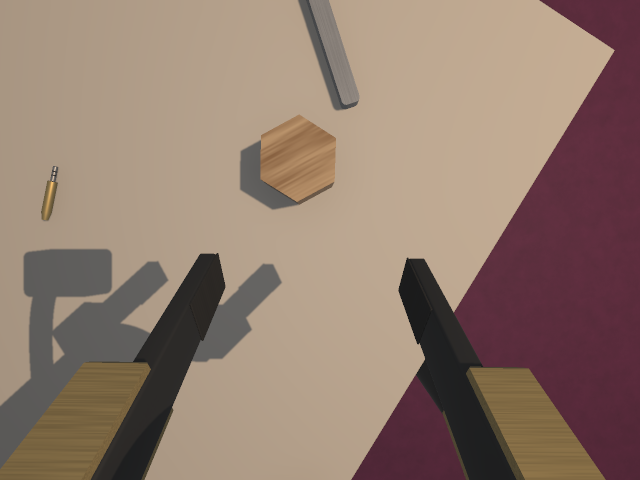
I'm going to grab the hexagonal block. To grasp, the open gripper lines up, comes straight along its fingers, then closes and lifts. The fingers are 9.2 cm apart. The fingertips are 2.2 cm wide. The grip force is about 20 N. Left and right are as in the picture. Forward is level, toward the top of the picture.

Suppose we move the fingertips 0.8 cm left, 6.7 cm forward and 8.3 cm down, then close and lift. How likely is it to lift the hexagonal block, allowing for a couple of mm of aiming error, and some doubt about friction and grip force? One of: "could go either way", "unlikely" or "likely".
could go either way

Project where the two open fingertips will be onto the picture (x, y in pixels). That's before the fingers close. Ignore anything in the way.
[246, 169] and [360, 173]

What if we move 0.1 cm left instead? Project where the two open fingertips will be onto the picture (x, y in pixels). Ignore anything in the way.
[219, 270] and [399, 274]

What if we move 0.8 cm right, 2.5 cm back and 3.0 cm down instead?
[252, 302] and [398, 305]

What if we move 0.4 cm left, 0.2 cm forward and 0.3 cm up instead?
[212, 267] and [396, 271]

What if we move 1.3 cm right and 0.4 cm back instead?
[248, 277] and [427, 281]
